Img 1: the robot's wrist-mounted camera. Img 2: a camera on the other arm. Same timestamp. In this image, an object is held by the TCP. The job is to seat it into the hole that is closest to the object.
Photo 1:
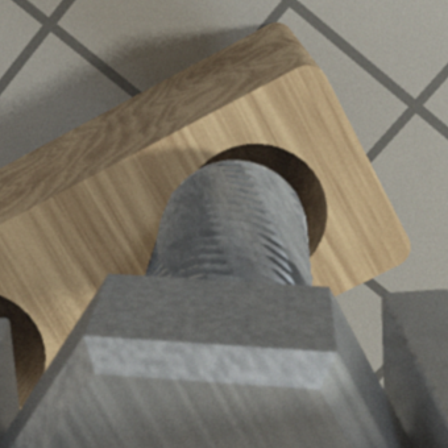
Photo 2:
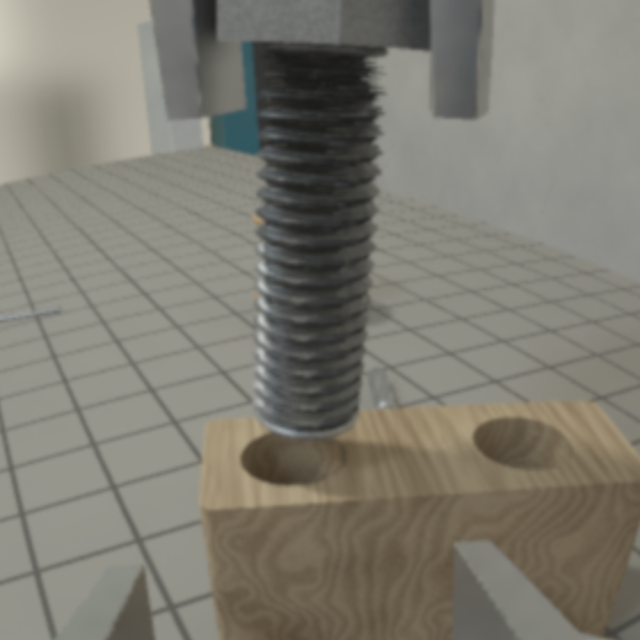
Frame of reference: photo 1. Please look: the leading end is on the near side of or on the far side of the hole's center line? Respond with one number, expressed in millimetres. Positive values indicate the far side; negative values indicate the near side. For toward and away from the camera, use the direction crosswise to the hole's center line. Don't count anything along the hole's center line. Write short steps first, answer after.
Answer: Photo 1: leading end at (234, 227), hole at (254, 214)
Photo 2: leading end at (305, 413), hole at (293, 455)
Let g be the gap along the axis, d the offset away from photo 1's camera, and s the offset to the right in photo 1
s ≈ -3.1 mm
In photo 1 it looks 1.0 mm out along the axis: 0.29 g + 0.96 d + 0.03 s = 1.0
In photo 2 it looks 7.6 mm out along the axis: 0.85 g + 0.52 d + 0.12 s = 7.6
Solving: g = 10.7 mm, d = -2.1 mm
=> -2.1
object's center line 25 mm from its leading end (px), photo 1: (227, 290)
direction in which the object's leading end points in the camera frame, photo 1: [0.12, -0.28, 0.95]
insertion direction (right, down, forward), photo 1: [0.03, -0.27, 0.96]
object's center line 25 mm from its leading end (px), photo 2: (313, 286)
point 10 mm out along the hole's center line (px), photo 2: (291, 410)
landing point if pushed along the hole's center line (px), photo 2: (307, 462)
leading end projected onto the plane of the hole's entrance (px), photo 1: (230, 206)
